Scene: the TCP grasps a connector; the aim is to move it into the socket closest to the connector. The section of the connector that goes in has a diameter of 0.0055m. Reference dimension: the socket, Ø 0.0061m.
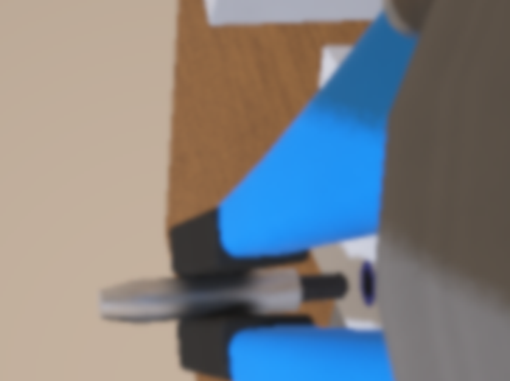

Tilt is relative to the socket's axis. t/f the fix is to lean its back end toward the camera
false
